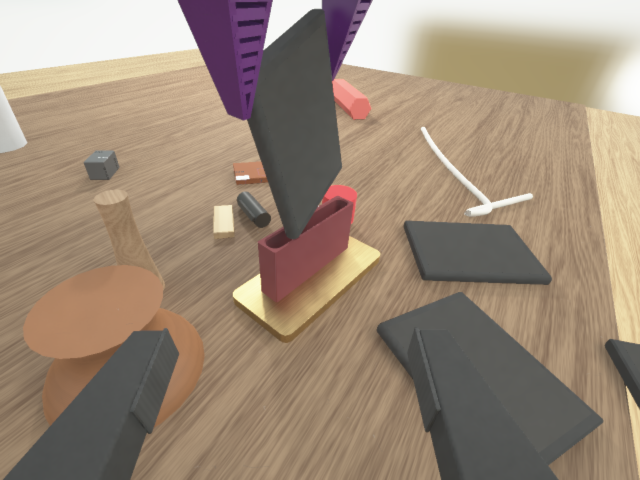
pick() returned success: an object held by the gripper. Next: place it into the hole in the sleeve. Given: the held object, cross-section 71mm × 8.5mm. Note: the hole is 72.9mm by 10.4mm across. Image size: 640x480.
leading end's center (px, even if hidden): (316, 199)
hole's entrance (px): (310, 220)
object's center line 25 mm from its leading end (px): (310, 168)
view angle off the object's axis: 46.9 degrees
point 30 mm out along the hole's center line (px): (312, 178)
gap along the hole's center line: 11.3 mm
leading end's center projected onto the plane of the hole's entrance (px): (315, 213)
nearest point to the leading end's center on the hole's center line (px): (310, 205)
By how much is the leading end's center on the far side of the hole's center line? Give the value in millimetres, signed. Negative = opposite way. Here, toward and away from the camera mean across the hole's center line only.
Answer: 8.0
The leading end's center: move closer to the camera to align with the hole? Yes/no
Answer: yes
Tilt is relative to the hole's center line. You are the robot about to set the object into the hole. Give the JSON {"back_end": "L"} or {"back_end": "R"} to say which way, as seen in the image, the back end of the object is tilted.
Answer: {"back_end": "L"}
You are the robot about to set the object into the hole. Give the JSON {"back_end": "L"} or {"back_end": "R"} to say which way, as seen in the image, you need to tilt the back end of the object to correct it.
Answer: {"back_end": "R"}
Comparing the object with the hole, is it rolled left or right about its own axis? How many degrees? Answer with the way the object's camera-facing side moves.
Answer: 13.8 degrees right
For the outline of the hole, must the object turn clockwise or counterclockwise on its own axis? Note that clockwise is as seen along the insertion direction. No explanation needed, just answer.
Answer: clockwise
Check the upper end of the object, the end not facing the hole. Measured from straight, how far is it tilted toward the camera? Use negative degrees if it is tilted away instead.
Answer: 13.7°
